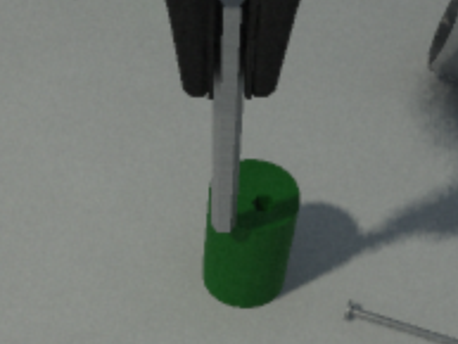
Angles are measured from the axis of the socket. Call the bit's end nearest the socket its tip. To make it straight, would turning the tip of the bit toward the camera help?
Yes

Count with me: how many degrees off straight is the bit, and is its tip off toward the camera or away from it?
10 degrees, away from the camera.

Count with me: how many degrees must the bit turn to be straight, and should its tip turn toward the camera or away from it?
10 degrees, toward the camera.

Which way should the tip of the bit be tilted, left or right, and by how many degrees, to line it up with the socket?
Left, 2 degrees

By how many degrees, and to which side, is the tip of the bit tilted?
2° to the right

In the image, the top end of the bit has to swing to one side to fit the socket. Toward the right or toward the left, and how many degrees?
Toward the right, 2°

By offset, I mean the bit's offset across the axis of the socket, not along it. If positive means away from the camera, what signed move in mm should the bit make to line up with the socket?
+9.8 mm

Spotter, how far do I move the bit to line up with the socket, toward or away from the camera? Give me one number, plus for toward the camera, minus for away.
-9.8 mm

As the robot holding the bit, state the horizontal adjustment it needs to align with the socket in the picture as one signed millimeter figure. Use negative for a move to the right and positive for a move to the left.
-8.5 mm
